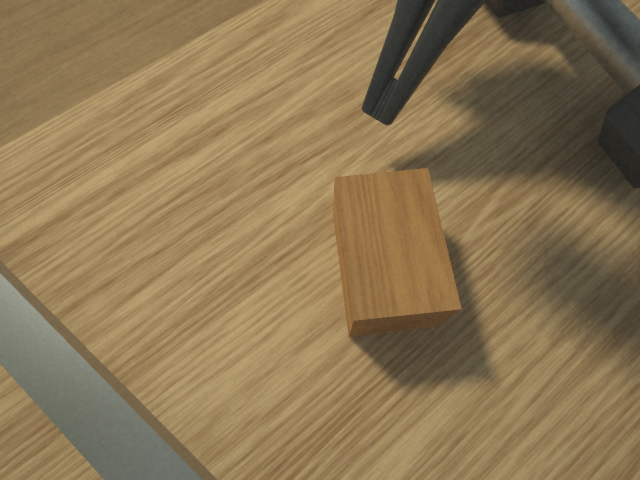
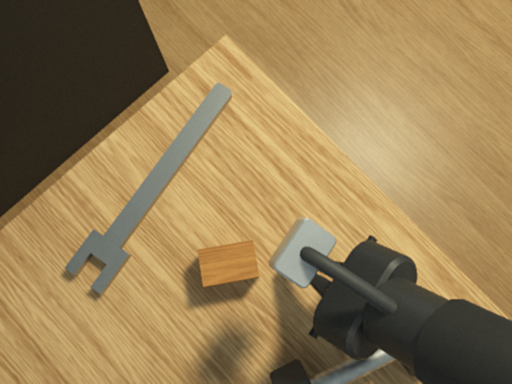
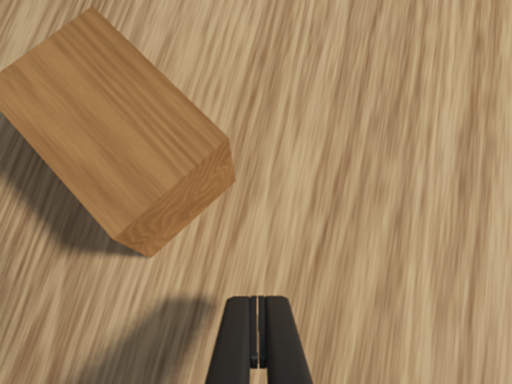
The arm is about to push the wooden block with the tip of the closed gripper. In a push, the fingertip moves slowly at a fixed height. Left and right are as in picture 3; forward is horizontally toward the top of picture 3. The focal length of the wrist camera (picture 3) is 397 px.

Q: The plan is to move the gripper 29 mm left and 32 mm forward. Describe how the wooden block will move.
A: It slides along with almost no turn.

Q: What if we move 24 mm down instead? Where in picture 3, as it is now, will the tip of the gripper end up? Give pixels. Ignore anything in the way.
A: (257, 302)
